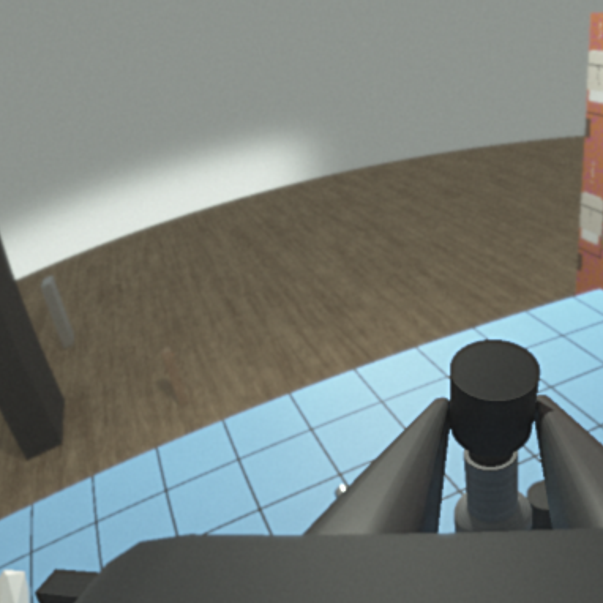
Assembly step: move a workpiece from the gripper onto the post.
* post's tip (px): (490, 451)
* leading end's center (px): (491, 425)
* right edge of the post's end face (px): (518, 451)
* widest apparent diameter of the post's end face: 55 px
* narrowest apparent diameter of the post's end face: 36 px
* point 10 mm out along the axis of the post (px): (489, 419)
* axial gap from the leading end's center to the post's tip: 12.4 mm
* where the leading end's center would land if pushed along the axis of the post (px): (492, 466)
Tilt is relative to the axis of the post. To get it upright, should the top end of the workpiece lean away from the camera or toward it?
away
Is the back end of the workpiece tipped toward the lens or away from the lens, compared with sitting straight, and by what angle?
Toward the lens, 10°
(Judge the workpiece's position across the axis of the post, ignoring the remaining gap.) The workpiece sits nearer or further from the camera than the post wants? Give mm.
Nearer, 5.4 mm.
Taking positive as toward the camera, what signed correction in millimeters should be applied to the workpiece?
-5.4 mm
